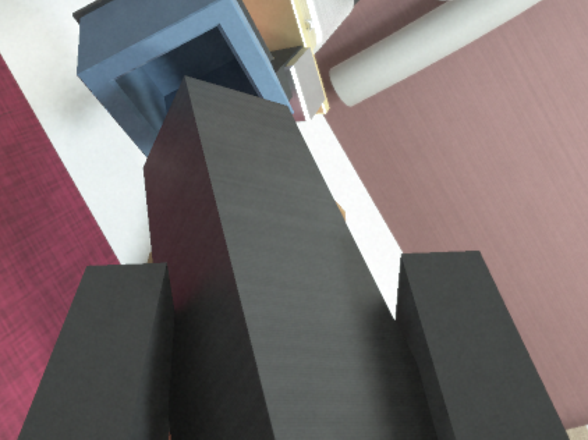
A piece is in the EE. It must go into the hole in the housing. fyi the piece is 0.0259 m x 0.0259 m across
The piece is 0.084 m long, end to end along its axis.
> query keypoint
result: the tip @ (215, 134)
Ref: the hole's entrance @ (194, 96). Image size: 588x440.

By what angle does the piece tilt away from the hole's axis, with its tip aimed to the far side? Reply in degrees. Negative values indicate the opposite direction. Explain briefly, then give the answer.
Tip at (215, 134)
50 mm back along its center line: (265, 308)
If it were straight, that would be at (263, 313)
The difference has a component of 3.8 px to the near side
At about 3.6 px/mm, that's 3.8 / 3.6 = 1.1 mm
Its rear end leans asin(1.1 / 50) = 1° that way, so its tip points to the far side
Answer: 1
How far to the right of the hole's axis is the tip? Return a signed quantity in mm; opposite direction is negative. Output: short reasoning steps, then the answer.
Tip at (215, 134), hole at (194, 96)
Gap along the axis ≈ 15.7 mm
Pushed straight in, it lands at (205, 98)
Its miss has a component of 10.1 px right
Scale that way ≈ 3.94 px/mm
Offset = 10.1 / 3.94 = 2.6 mm
Answer: 2.6
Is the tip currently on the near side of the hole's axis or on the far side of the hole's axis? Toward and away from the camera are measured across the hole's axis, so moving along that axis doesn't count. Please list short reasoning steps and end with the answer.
Tip at (215, 134), hole at (194, 96)
Gap along the axis ≈ 15.7 mm
Pushed straight in, it lands at (205, 98)
Its miss has a component of 4.5 px to the far side
Scale that way ≈ 3.24 px/mm
Offset = 4.5 / 3.24 = 1.4 mm
Answer: far side
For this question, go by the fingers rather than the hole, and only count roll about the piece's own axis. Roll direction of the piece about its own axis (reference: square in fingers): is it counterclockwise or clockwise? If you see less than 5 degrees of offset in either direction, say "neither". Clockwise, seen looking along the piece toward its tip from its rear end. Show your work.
Across its tip, its midline runs from (165, 122) to (260, 145)
Square in the fingers, that would run from (162, 143) to (265, 125)
So it's rolled about 29° clockwise
Answer: clockwise
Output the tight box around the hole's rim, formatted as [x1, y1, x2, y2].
[114, 27, 265, 156]
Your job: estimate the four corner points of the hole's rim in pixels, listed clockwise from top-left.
(114, 82), (217, 27), (265, 108), (173, 156)
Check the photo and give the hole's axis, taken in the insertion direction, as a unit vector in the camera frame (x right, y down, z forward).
[-0.26, -0.55, 0.79]
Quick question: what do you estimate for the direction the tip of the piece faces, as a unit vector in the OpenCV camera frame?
[-0.27, -0.54, 0.80]
